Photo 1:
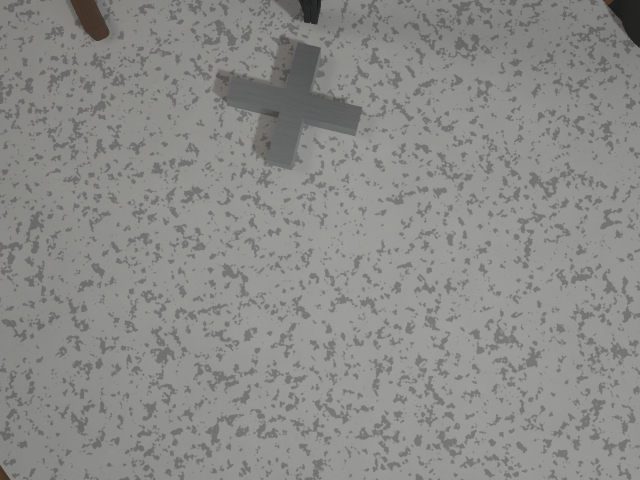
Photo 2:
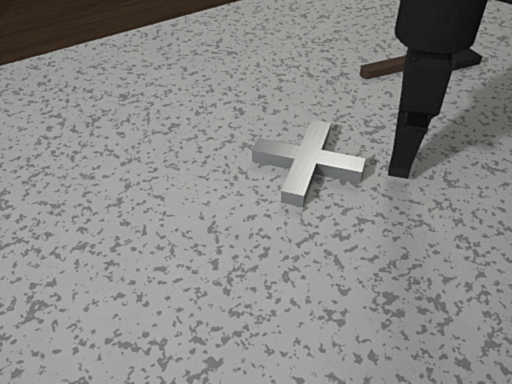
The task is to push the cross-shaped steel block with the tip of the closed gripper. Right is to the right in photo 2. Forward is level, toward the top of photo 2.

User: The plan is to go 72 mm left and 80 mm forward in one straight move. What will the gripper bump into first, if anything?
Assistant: The cross-shaped steel block
